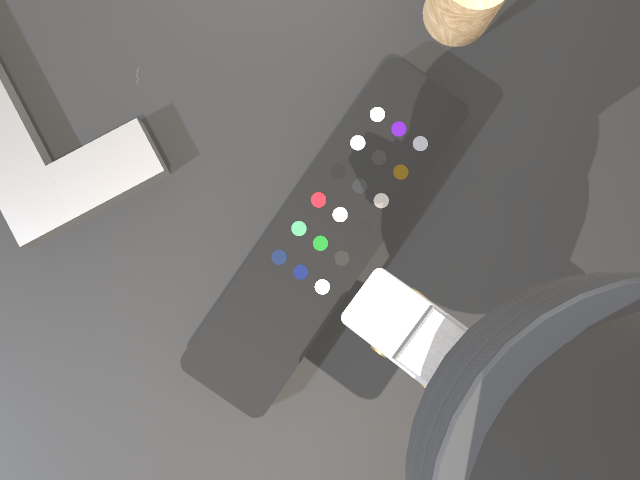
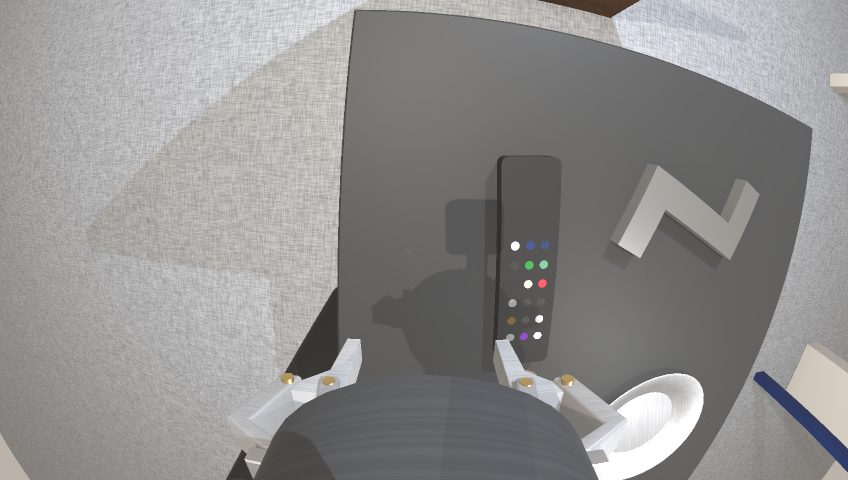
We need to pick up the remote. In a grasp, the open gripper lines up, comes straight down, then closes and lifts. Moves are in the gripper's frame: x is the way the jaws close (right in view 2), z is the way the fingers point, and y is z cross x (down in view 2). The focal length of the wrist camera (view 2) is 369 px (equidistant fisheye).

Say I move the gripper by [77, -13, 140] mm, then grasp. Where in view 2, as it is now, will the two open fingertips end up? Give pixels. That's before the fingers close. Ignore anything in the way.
[492, 236] and [560, 236]

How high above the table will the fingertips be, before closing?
13 mm

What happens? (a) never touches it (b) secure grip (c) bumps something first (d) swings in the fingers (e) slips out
b
